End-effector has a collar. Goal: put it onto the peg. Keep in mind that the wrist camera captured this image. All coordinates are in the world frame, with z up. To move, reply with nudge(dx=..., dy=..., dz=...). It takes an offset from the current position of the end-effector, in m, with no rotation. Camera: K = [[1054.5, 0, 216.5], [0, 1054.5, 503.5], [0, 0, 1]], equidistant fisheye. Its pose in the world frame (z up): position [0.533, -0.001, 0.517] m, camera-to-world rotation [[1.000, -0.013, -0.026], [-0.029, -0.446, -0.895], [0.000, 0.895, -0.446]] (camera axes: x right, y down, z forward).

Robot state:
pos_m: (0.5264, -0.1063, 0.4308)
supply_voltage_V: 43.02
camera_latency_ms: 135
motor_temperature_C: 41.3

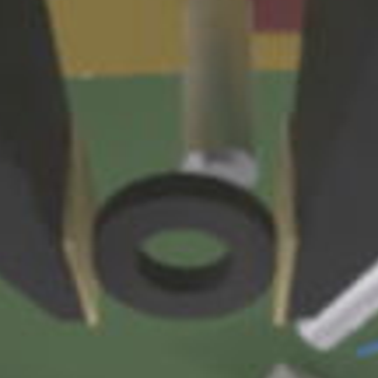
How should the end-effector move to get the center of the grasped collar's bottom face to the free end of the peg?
nudge(dx=0.0039, dy=-0.0076, dz=-0.0165)
